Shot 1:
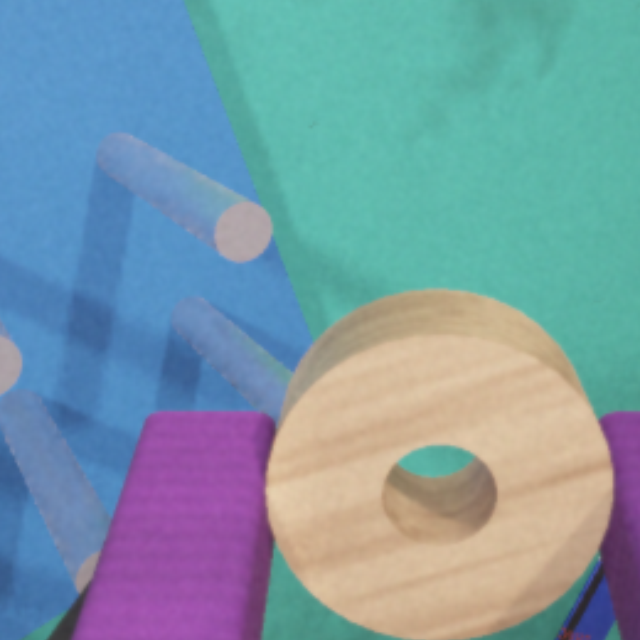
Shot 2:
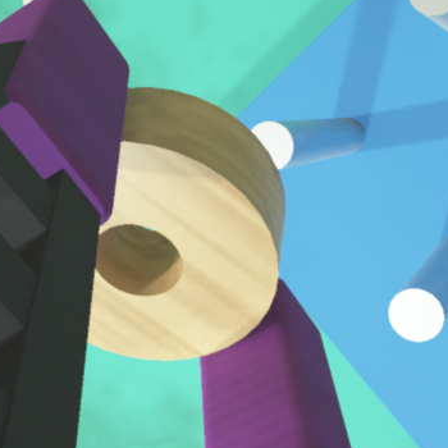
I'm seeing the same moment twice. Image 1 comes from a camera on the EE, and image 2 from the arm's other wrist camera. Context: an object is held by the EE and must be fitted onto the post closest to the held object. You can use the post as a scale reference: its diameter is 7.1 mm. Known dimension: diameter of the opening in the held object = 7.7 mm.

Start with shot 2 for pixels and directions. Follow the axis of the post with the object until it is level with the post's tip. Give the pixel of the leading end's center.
[300, 165]
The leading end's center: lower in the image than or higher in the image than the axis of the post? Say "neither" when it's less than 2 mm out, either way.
lower
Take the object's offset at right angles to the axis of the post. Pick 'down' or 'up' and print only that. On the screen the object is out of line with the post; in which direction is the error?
down
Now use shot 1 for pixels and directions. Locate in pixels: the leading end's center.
[433, 431]
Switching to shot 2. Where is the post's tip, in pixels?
[269, 146]
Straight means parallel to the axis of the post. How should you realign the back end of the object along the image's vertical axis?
Tilt it up
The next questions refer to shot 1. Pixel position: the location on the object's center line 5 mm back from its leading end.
[436, 465]
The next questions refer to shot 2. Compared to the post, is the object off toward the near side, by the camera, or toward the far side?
Toward the near side, 4.1 mm.
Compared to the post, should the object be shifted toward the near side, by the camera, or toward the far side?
Toward the far side, 4.1 mm.
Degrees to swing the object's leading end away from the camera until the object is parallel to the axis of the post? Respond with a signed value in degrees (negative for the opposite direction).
-7
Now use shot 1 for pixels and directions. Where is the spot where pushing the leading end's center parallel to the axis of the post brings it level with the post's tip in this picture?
[210, 265]
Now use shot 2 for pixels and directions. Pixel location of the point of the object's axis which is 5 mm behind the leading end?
[146, 231]
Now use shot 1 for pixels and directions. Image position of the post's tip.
[243, 232]
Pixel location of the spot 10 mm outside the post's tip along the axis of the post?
[281, 256]
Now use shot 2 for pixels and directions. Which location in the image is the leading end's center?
[158, 198]
